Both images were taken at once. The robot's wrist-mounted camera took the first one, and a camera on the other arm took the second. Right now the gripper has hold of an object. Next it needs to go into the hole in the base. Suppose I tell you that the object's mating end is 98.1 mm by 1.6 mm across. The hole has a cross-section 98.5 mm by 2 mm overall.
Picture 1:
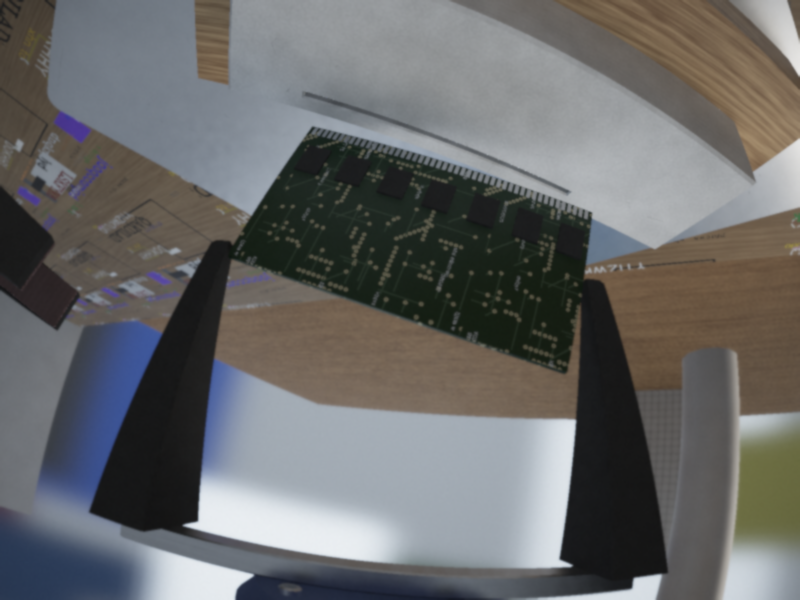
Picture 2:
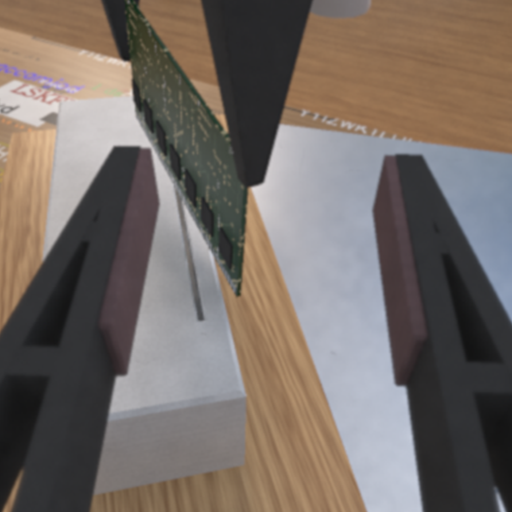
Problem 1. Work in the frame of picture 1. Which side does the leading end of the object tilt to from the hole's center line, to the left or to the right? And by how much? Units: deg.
9° right
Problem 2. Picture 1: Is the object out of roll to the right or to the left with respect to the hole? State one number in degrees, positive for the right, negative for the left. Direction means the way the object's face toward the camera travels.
-15
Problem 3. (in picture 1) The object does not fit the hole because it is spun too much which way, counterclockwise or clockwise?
counterclockwise
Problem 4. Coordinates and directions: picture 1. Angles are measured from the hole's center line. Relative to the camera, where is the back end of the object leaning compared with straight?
Toward the camera
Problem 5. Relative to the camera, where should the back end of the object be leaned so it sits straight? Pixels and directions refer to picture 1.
Away from the camera
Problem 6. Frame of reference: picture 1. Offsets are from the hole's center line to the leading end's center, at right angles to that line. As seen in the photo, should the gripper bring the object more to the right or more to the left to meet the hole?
It should bring it more to the left.
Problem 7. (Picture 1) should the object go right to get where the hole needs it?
no
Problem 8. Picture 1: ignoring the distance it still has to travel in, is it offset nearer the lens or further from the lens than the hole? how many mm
further from the lens, 1 mm
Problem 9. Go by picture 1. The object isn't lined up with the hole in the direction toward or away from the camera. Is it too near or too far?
Too far
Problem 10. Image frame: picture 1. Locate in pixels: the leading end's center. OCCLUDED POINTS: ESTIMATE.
(449, 164)
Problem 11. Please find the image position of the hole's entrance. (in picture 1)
(444, 141)
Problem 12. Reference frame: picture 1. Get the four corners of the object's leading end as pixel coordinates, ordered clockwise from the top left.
(319, 127), (585, 209), (583, 212), (319, 130)
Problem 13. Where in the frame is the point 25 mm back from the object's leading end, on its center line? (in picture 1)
(426, 221)
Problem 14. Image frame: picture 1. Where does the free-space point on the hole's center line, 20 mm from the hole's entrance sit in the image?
(436, 186)
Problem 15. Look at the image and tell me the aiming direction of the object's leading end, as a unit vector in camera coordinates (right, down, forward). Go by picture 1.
[0.33, -0.84, 0.42]
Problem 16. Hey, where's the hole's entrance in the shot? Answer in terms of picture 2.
(182, 218)
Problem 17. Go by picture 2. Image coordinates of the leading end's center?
(180, 194)
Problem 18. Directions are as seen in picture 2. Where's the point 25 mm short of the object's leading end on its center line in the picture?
(179, 142)
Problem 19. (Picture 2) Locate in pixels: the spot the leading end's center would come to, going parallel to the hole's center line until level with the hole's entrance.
(181, 213)
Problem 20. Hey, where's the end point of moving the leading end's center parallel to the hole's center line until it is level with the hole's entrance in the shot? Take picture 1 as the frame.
(453, 144)
